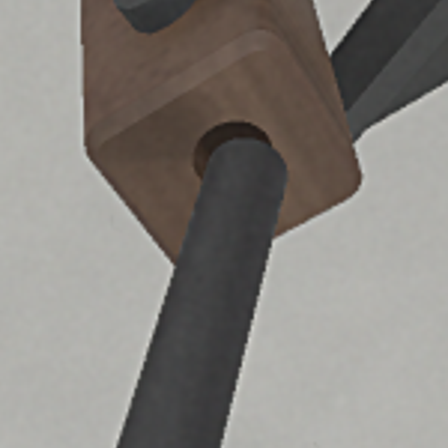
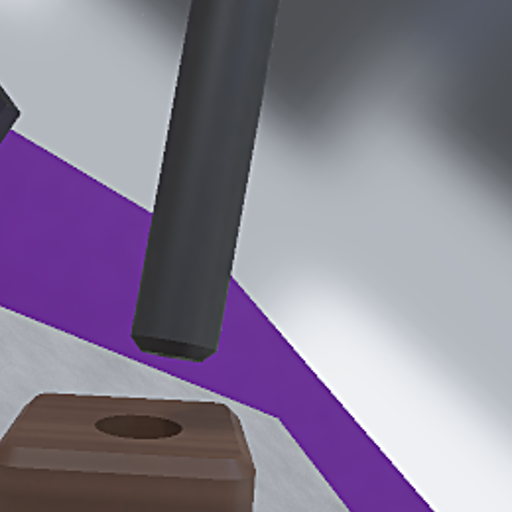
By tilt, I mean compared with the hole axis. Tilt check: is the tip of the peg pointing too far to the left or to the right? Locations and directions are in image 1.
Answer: right
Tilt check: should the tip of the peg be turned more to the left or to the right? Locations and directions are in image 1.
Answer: left
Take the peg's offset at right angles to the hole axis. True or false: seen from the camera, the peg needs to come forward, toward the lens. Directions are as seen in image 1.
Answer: False
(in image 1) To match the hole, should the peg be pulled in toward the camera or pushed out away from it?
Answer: Pushed out
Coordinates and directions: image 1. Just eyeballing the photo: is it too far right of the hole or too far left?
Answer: It's too far right.
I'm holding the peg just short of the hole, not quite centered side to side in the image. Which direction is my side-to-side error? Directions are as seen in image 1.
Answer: Rightward.
